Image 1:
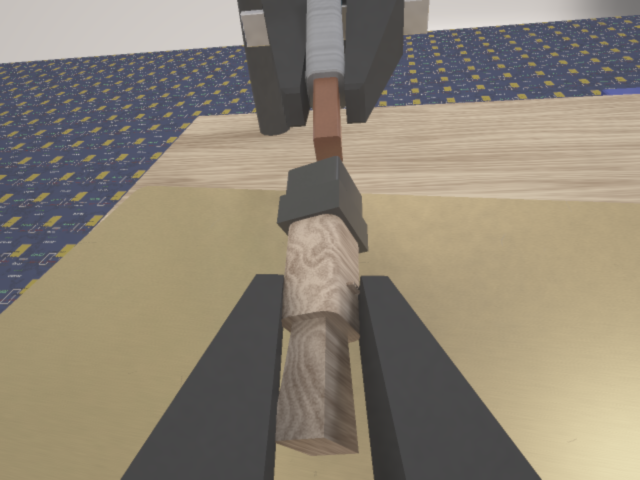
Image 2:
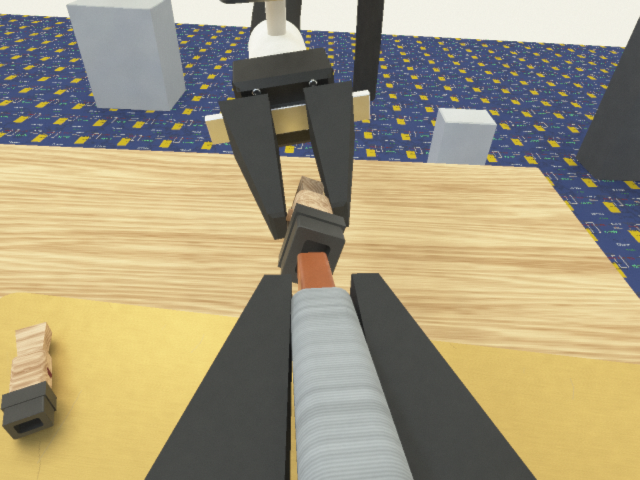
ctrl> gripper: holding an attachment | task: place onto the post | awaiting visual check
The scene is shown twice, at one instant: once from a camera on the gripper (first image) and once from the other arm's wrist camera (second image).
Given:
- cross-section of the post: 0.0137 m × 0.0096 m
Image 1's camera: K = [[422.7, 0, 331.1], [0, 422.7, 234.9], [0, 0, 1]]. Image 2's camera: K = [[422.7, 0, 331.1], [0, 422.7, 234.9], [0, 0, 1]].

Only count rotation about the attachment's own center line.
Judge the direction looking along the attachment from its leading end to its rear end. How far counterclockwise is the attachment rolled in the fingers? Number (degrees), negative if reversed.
-28
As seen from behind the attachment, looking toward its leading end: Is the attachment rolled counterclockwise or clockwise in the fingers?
counterclockwise
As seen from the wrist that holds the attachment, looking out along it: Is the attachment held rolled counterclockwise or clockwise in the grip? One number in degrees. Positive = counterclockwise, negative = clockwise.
28
